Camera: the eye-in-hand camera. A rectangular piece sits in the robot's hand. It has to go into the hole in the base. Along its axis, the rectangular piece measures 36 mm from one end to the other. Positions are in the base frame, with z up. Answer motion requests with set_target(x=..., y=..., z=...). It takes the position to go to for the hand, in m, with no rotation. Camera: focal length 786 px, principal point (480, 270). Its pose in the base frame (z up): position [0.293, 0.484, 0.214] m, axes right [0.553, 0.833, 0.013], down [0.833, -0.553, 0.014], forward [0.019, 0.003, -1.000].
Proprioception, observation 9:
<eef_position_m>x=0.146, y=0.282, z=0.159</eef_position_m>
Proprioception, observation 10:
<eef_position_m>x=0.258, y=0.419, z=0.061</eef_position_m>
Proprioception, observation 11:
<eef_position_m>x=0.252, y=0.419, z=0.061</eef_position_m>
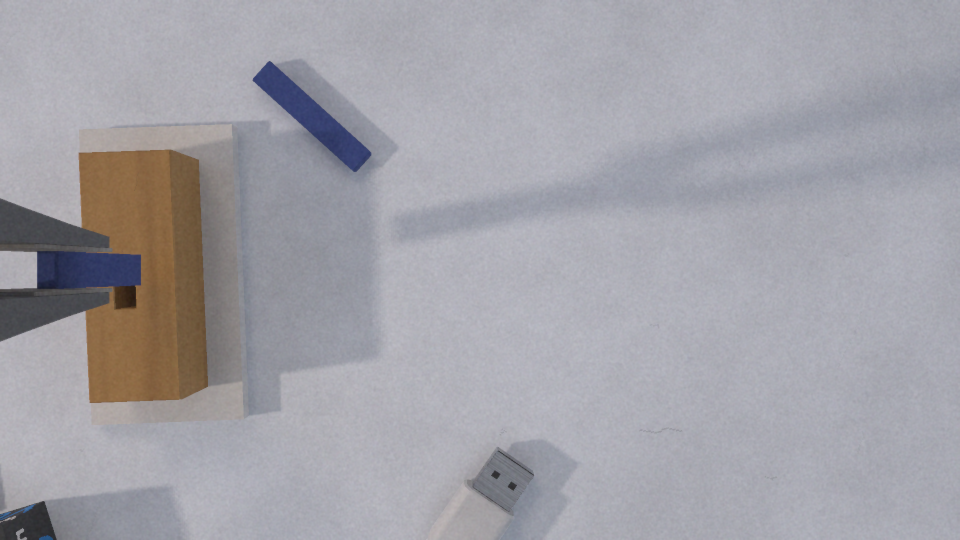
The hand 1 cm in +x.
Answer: set_target(x=0.262, y=0.419, z=0.061)

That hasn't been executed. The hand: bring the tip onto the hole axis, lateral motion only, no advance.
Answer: set_target(x=0.254, y=0.412, z=0.061)
